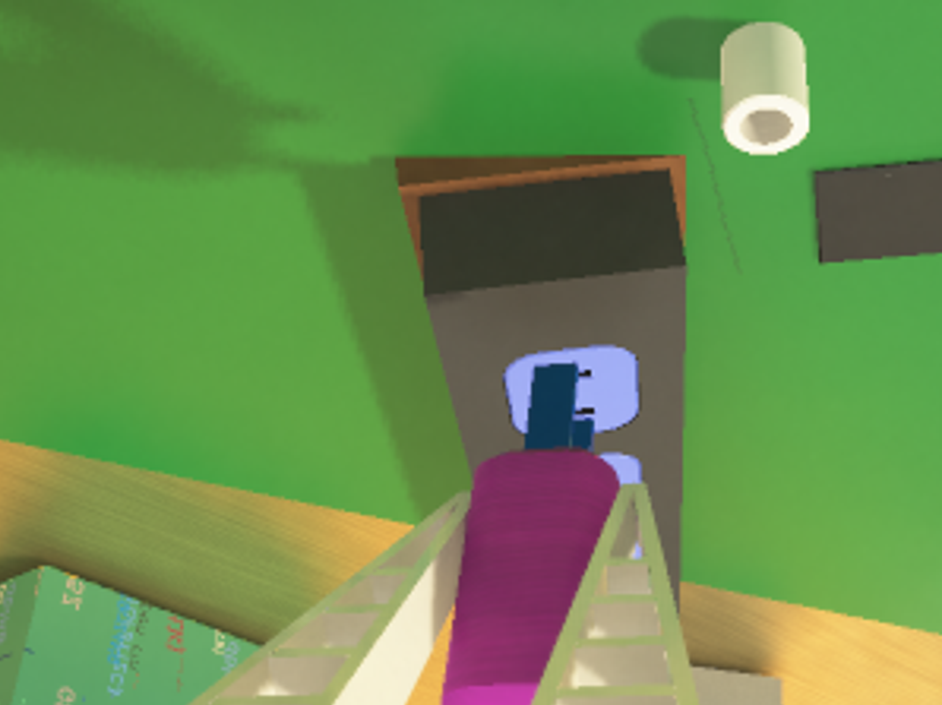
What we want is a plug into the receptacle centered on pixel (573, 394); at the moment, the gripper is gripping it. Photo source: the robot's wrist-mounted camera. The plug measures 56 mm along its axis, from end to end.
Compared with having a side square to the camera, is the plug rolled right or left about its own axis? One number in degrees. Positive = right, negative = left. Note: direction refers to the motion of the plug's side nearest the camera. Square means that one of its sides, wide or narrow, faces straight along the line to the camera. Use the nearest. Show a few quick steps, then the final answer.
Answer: Across its tip, its midline runs from (544, 394) to (586, 392)
Square to the camera, that would run from (543, 391) to (586, 395)
So it's rolled about 15° left
Final answer: -15
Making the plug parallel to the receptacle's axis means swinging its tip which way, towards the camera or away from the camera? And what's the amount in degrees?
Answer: towards, 8°
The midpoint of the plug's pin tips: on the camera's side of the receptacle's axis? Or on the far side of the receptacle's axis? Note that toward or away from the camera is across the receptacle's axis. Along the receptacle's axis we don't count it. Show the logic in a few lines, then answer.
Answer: Tip at (565, 393), receptacle at (573, 394)
Gap along the axis ≈ 22.9 mm
Pushed straight in, it lands at (550, 268)
Its miss has a component of 127.5 px towards the camera
Scale that way ≈ 3.35 px/mm
Offset = 127.5 / 3.35 = 38.1 mm
Final answer: camera's side
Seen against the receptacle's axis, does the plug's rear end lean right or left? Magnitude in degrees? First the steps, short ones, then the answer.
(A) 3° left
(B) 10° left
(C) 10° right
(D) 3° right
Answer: Tip at (565, 393)
30 mm back along its center line: (547, 567)
If it were straight, that would be at (586, 580)
The difference has a component of 37.2 px left
At about 7.43 px/mm, that's 37.2 / 7.43 = 5.0 mm
Its rear end leans asin(5.0 / 30) = 10° that way, so its tip points right
Final answer: B
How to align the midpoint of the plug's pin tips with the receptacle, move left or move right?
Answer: right
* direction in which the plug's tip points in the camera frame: [0.05, -0.79, 0.61]
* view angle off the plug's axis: 51°
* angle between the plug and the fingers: 33°
